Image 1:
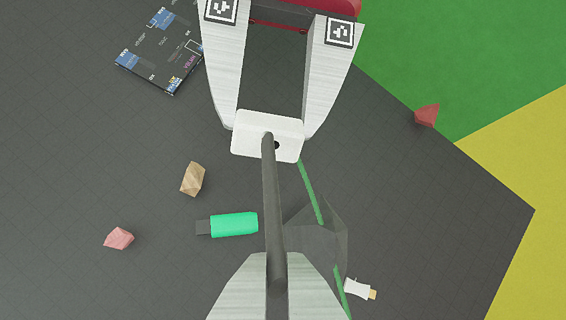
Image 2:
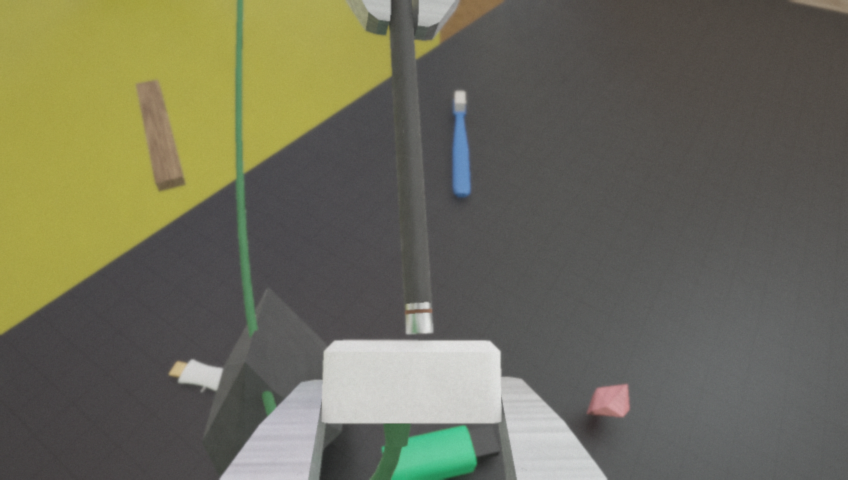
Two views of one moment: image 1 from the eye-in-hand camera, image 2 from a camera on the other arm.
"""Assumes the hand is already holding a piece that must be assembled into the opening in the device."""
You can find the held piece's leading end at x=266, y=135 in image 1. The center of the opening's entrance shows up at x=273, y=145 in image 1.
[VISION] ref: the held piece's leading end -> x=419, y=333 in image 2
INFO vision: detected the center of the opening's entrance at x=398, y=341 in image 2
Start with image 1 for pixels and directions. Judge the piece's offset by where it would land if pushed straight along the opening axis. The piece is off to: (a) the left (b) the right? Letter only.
a
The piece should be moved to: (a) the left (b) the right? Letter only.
b
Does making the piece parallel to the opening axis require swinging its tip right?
Yes
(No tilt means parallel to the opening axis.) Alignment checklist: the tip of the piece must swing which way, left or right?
right
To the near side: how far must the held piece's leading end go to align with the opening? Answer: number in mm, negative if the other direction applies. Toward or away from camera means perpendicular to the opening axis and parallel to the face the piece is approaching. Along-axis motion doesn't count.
-7.3
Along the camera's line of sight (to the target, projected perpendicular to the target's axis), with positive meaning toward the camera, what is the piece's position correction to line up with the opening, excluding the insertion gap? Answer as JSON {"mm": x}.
{"mm": -7.3}
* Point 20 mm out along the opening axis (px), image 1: x=273, y=170
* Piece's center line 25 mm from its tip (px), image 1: x=269, y=168
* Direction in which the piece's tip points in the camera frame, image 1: [-0.08, -0.65, 0.76]
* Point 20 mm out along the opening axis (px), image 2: x=399, y=253
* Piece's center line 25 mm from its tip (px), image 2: x=412, y=219
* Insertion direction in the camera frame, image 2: [0.00, 0.98, -0.20]
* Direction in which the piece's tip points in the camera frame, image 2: [0.06, 0.98, -0.20]
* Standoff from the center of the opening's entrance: 1.7 mm
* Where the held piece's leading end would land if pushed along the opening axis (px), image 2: x=419, y=341
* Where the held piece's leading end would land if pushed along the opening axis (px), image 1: x=266, y=133
